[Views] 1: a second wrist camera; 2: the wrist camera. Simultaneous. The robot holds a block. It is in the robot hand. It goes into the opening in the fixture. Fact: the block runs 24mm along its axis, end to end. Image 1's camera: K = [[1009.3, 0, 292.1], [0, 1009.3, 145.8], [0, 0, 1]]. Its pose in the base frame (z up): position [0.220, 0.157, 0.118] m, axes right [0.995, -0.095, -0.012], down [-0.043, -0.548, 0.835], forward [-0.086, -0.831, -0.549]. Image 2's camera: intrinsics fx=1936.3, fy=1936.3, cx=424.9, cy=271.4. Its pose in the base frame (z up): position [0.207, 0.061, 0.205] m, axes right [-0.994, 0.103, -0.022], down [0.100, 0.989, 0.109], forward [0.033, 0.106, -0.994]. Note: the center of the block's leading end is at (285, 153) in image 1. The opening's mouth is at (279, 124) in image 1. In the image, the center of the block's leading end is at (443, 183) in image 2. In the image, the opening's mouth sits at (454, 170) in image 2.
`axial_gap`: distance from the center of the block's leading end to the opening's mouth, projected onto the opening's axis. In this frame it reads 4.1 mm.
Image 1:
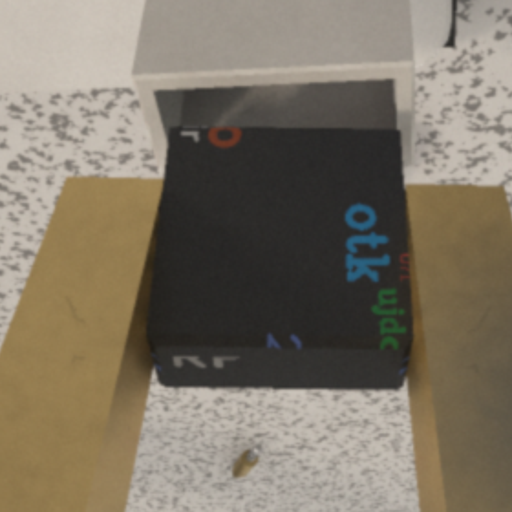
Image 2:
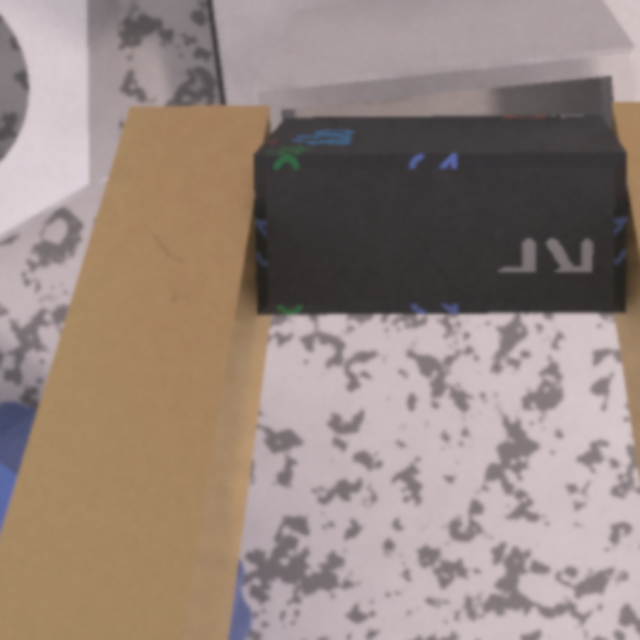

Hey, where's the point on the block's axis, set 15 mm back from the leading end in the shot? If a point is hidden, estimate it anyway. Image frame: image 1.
(282, 278)

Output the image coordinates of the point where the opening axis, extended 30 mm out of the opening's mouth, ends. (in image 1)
(267, 375)

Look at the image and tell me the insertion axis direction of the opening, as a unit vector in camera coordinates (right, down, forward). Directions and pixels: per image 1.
[0.03, -0.74, 0.67]

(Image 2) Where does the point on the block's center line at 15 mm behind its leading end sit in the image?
(441, 213)

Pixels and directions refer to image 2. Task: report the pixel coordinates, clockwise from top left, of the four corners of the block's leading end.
(297, 127), (589, 124), (588, 238), (300, 240)

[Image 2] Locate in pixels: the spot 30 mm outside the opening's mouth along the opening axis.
(458, 272)

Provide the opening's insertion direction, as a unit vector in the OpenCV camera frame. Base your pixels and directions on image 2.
[0.01, -0.26, 0.97]

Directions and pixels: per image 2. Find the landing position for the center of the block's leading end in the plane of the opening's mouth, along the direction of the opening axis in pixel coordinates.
(443, 171)

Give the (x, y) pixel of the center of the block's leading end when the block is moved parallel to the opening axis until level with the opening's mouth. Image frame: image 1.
(286, 124)

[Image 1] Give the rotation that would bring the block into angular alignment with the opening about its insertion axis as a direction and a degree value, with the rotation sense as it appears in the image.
anticlockwise 5 deg

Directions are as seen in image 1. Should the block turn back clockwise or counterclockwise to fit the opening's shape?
counterclockwise

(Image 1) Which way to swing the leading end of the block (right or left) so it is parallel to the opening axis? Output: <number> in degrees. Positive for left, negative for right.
-1

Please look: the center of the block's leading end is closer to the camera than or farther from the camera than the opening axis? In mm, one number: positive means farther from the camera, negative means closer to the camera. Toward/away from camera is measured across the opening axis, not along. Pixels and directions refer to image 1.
-0.1

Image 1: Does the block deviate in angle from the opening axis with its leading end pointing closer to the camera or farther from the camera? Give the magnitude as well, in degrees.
4° closer

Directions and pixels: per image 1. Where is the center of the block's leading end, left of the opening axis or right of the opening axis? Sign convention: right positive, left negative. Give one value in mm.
0.8

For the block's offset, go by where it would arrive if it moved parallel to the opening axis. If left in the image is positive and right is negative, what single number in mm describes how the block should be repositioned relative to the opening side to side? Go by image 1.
+0.8 mm
